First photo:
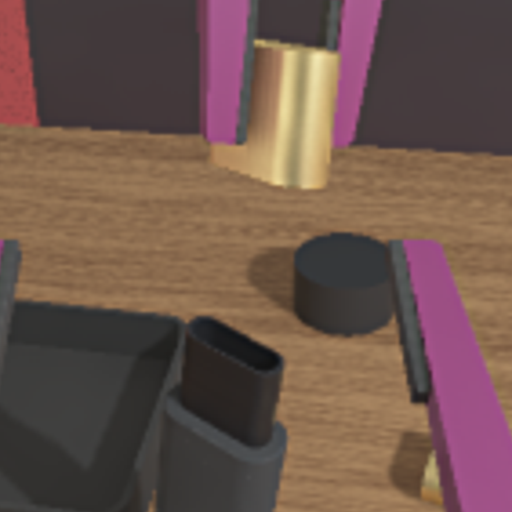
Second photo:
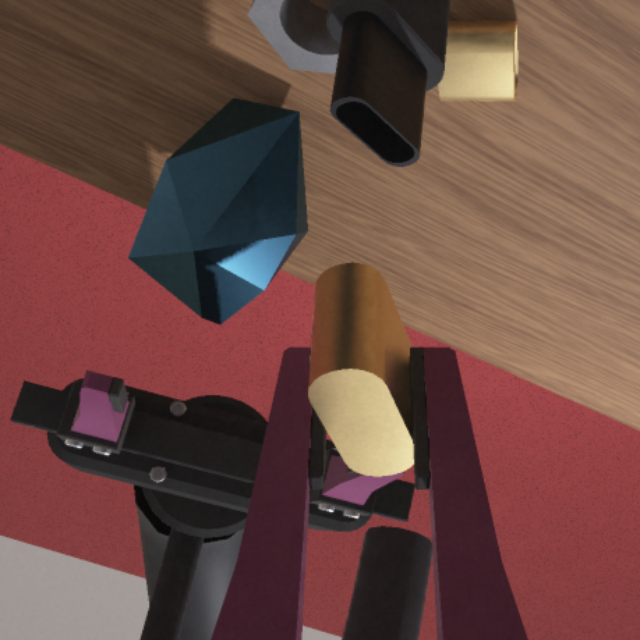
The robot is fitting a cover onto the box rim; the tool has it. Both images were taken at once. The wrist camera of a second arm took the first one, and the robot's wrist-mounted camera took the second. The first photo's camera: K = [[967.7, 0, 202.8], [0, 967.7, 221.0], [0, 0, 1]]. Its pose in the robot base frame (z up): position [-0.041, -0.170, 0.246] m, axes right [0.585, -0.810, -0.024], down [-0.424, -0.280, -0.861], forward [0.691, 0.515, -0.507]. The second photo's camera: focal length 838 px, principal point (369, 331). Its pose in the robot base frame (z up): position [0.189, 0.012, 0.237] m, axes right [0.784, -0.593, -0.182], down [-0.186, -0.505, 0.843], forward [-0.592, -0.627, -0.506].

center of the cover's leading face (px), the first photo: (266, 173)
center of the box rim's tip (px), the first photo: (235, 344)
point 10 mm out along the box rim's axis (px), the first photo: (240, 309)
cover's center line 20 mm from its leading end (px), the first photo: (276, 69)
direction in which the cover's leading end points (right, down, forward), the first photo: [-0.08, 0.97, 0.24]
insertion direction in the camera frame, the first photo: [-0.08, 0.82, 0.57]
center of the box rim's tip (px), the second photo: (376, 133)
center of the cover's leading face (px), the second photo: (365, 319)
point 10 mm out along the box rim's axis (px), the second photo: (371, 174)
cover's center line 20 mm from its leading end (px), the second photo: (365, 404)
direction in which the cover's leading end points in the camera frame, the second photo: [0.00, -0.71, 0.70]
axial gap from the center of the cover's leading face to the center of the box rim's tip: 42.7 mm
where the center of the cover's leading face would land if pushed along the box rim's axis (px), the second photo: (387, 129)
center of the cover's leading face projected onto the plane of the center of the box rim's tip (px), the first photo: (242, 338)

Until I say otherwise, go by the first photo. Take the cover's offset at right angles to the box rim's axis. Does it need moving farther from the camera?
No.

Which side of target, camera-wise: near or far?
Far.

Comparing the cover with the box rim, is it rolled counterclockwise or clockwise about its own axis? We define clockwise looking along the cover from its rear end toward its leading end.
clockwise

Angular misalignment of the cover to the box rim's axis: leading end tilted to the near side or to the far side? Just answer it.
near side

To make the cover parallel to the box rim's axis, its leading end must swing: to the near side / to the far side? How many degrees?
far side, 20.6°

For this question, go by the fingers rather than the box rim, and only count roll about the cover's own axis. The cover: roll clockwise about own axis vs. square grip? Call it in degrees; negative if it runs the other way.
-17.8

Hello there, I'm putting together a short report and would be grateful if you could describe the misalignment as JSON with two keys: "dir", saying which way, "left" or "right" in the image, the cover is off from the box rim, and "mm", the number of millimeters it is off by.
{"dir": "right", "mm": 1.4}

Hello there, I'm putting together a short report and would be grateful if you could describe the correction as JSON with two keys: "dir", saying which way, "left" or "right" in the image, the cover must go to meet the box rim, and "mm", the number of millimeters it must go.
{"dir": "left", "mm": 1.4}

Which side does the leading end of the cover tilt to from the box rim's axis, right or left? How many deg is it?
right, 2.7°

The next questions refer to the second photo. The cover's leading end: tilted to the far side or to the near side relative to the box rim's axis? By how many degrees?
far side, 20.3°
